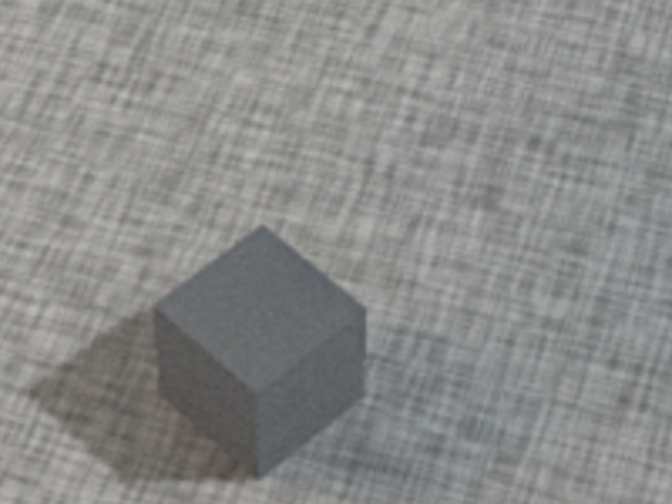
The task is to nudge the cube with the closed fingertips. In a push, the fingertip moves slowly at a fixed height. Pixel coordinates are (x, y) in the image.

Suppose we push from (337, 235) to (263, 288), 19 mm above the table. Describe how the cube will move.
It slides, and turns counterclockwise by about 20° (seen from above).
